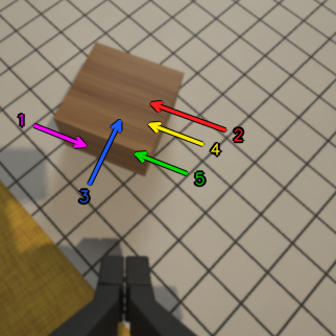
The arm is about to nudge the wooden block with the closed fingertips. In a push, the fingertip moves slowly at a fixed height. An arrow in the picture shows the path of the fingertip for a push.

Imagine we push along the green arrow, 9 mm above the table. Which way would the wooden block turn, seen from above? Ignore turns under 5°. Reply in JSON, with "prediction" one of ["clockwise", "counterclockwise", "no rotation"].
{"prediction": "clockwise"}

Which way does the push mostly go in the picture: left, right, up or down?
left
